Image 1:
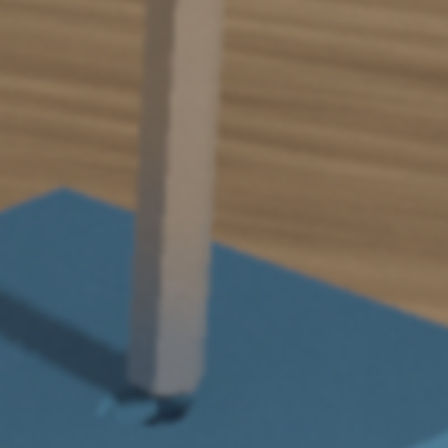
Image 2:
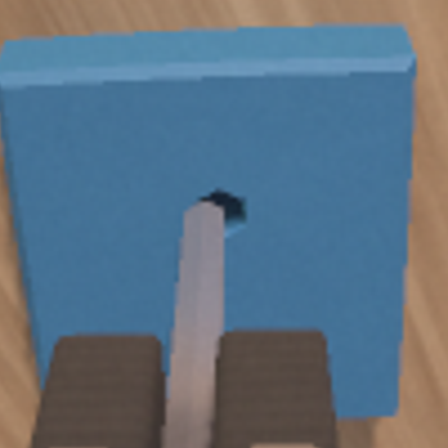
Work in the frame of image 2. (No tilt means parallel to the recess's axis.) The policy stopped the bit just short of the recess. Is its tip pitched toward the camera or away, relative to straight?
Its tip is pitched away from the camera.
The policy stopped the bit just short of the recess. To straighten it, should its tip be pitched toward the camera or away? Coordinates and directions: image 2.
Its tip should be pitched toward the camera.
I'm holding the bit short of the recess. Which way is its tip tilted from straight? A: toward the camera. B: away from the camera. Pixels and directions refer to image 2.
B
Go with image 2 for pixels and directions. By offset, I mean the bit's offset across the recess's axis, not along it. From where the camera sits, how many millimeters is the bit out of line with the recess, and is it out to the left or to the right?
2 mm, to the left
